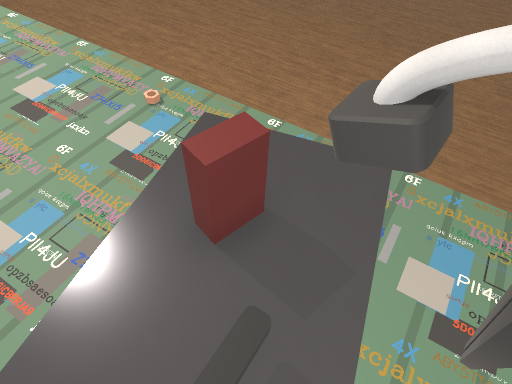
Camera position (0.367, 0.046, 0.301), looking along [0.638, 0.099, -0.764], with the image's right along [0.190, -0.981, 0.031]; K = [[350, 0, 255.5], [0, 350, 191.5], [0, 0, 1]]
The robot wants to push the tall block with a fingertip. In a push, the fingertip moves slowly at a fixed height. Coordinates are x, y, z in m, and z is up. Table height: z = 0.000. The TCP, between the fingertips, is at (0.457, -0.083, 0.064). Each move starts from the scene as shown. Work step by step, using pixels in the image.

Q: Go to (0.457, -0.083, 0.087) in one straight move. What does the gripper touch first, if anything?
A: Path of the gripper's tip: (467, 357) to (486, 346)
Height above the table: 0.064 m to 0.087 m
Nothing is in the way.
Answer: Nothing

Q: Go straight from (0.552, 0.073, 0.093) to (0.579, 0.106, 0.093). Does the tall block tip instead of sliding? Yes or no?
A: Center of mass: (228, 182)
Path: (259, 181) to (226, 152)
The push is 0.093 m up, and the edge of the base is 0.017 m past the center of mass.
Tipping takes table friction over about 0.2, and most tables have more.
Answer: Yes

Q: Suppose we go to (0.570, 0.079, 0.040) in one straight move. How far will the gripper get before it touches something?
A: Path of the gripper's tip: (467, 357) to (253, 203)
Height above the table: 0.064 m to 0.040 m
After 0.191 m, a finger hits the tall block at (264, 134).
Answer: About 0.191 m

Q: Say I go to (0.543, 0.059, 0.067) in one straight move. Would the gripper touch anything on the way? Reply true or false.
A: Path of the gripper's tip: (467, 357) to (271, 212)
Height above the table: 0.064 m to 0.067 m
Nothing is in the way.
Answer: false
